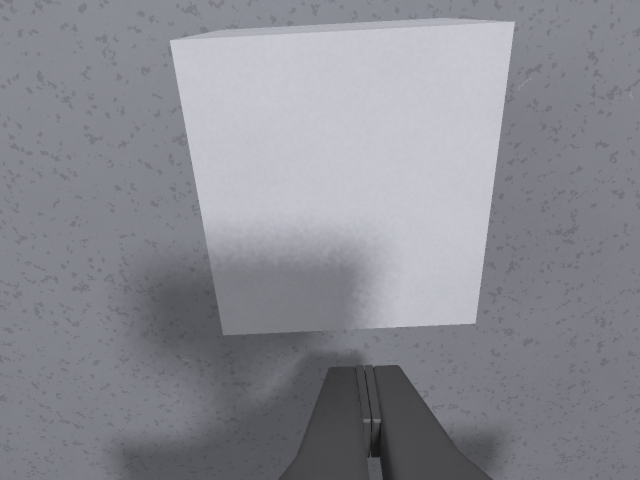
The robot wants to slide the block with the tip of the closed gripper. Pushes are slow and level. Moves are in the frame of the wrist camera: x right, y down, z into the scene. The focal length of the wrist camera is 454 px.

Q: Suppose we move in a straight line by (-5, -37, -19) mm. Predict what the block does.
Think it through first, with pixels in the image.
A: The push goes from (363, 382) to (350, 239).
In the image, it goes mostly up.
The center of mass is at (339, 167). Projected to the push's height, it's at (342, 183).
The push's line passes through the center of mass.
Pushing up, through the center of mass, slides it with almost no turn.
Answer: It slides along with almost no turn.

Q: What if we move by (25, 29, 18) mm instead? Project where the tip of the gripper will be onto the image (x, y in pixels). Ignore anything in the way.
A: (441, 460)
